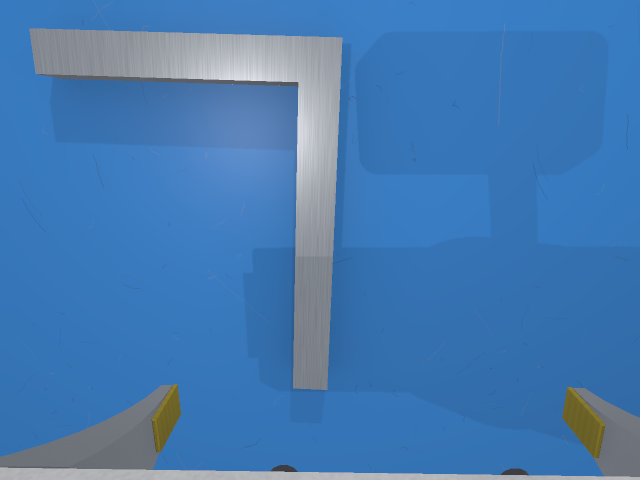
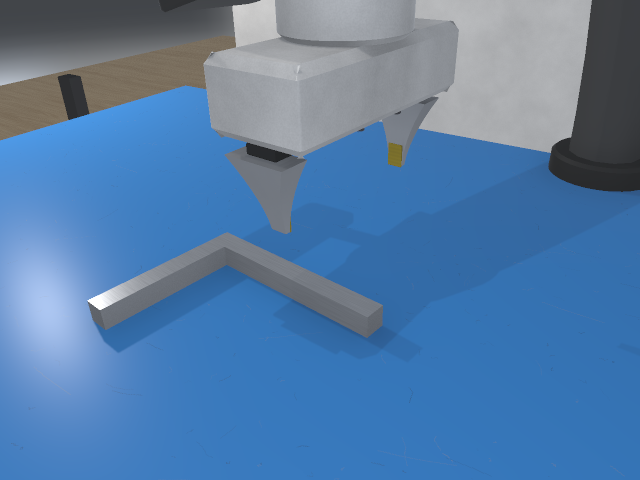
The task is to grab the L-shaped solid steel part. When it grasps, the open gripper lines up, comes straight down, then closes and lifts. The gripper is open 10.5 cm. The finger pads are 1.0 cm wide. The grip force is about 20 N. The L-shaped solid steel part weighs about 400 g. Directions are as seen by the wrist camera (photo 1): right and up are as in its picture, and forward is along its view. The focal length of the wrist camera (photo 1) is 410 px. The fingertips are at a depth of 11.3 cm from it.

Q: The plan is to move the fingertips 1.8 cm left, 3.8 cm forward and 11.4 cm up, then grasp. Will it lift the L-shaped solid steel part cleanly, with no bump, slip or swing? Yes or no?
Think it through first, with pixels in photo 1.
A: Open fingertips: (166, 53) and (452, 47)
Their height above the table: 0.5 cm
Way in: a finger hits the L-shaped solid steel part at (157, 62).
Answer: No

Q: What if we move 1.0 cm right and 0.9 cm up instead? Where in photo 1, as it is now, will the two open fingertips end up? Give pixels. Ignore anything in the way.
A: (217, 366) and (602, 368)

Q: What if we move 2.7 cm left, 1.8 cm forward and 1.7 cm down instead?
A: (115, 429) and (444, 432)
